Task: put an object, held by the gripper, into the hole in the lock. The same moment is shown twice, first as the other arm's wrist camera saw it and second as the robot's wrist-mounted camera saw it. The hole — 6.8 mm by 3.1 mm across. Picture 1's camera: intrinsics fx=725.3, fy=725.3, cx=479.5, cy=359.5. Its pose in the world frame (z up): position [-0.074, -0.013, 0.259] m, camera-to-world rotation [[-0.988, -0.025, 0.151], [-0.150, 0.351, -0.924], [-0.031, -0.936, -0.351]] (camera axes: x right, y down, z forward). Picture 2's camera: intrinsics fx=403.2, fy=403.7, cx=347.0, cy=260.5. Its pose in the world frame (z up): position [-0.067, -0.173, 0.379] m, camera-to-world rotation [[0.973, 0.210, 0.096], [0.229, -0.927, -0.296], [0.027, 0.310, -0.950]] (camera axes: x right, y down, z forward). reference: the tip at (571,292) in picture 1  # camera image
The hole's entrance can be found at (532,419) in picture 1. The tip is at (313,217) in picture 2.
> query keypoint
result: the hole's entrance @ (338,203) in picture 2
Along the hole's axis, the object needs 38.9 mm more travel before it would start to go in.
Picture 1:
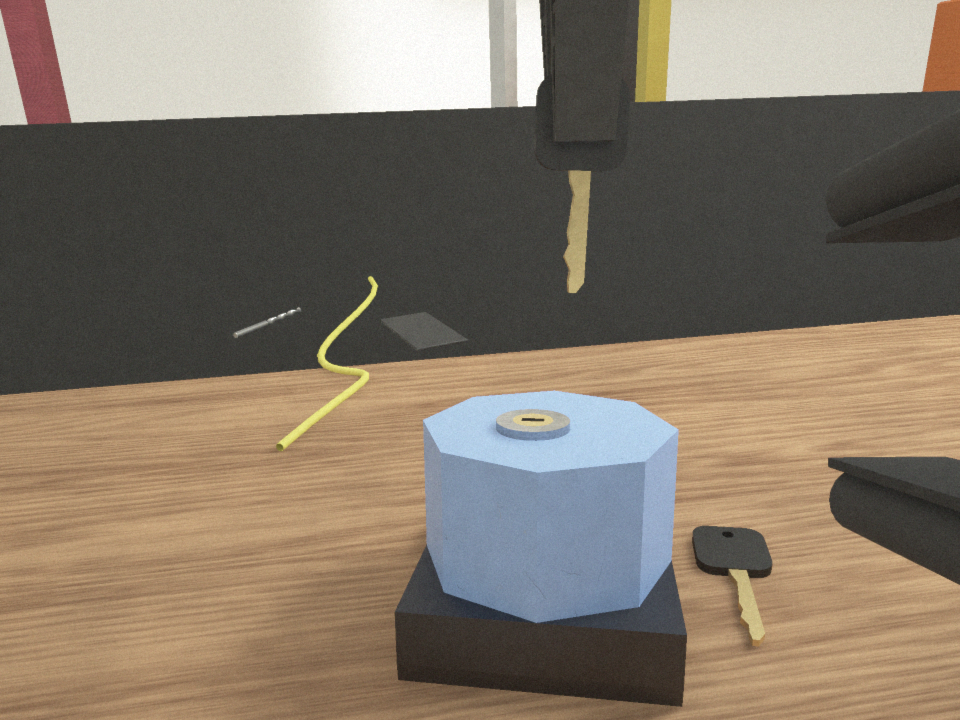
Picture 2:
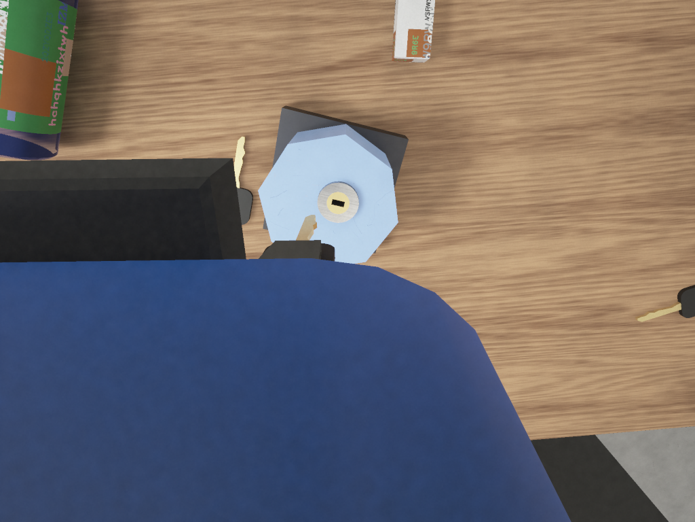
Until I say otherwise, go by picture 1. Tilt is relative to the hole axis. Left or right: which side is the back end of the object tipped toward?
Right

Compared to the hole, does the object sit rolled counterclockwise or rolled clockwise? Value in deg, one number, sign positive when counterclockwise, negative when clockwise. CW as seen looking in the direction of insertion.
14

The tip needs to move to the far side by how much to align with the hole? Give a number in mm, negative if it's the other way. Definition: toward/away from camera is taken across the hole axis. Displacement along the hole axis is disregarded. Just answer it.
3.8

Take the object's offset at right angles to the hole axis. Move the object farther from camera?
Yes
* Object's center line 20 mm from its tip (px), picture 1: (575,219)
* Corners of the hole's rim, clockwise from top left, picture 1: (522,417), (544,418), (544,421), (521,421)
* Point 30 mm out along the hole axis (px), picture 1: (533,321)
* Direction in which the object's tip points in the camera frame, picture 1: [-0.03, 0.97, 0.22]
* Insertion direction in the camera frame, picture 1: [0.01, 0.97, 0.23]
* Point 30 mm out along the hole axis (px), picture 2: (336,222)
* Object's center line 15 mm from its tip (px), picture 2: (308,229)
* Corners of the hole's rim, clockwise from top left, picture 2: (332,199), (345,201), (343,207), (331,204)
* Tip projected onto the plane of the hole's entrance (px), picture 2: (319,192)
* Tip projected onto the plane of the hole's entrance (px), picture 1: (569,424)
